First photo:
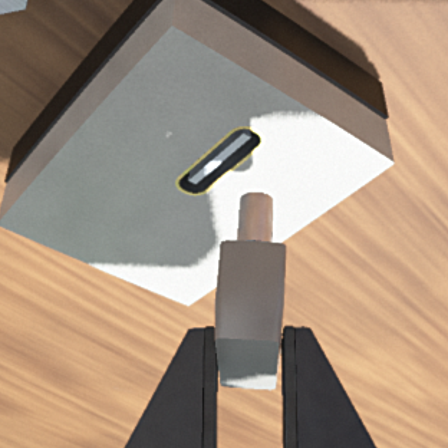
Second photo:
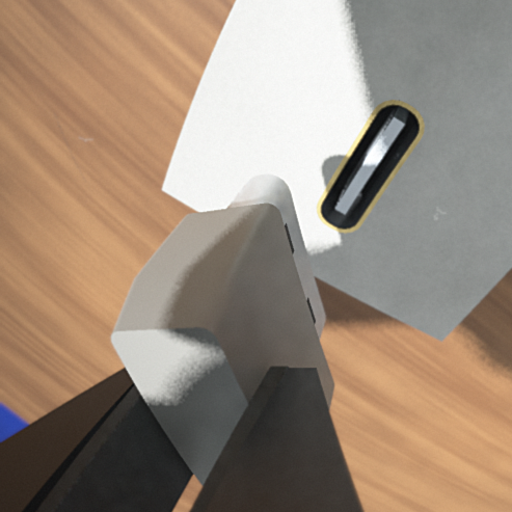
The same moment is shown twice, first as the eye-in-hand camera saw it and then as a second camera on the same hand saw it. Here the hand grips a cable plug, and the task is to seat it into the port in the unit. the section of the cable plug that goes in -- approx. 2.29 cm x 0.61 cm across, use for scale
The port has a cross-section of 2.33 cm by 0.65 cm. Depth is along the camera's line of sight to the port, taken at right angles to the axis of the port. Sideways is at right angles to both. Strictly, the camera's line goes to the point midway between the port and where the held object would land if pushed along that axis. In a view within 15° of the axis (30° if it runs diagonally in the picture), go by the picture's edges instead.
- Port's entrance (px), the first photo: (218, 162)
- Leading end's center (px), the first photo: (256, 225)
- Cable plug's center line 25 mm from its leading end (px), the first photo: (248, 349)
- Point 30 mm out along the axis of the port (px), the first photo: (216, 286)
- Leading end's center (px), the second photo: (286, 258)
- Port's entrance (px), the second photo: (366, 170)
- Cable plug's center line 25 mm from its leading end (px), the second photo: (221, 406)
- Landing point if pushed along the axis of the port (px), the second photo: (321, 187)
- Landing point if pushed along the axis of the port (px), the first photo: (255, 155)
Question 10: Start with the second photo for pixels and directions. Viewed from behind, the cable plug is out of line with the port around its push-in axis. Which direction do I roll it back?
Clockwise
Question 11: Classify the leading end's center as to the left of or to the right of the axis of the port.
Left
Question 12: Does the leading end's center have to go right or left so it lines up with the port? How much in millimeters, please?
Right, 5.0 mm
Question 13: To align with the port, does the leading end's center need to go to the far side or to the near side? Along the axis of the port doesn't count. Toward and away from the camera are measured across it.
Near side
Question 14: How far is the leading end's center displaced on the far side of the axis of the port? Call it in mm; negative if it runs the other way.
5.9
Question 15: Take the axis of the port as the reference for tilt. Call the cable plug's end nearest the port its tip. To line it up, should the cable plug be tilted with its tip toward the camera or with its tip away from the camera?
Tilt it 6° with its tip toward the camera.
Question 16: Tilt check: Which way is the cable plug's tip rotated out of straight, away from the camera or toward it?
The tip is rotated 6° away from the camera.
